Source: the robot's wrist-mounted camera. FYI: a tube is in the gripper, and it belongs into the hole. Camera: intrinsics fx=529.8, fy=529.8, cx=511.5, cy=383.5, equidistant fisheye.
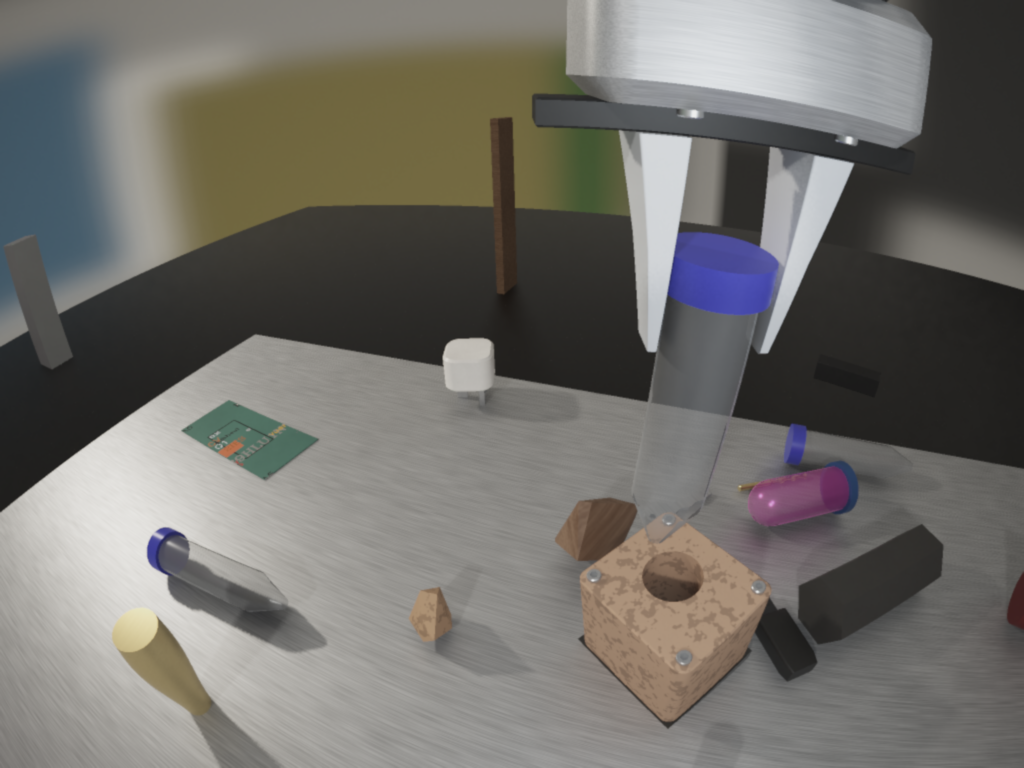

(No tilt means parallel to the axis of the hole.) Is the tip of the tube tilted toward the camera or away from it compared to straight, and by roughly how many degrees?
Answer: Toward the camera, 3°
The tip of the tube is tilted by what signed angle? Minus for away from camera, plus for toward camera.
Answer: +3°
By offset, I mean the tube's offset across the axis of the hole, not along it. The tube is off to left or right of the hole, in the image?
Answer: Left
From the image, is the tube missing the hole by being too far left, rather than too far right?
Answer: Yes
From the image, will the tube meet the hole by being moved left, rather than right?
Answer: No
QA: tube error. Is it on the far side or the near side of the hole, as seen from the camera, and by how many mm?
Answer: Near side, 10 mm
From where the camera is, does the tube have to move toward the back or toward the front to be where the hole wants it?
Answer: back
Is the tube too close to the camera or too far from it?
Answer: Too close
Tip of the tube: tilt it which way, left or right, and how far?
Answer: 8° to the right
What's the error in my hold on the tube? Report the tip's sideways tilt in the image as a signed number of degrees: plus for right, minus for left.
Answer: -8°
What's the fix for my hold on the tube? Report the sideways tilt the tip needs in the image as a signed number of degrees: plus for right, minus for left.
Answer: 8°
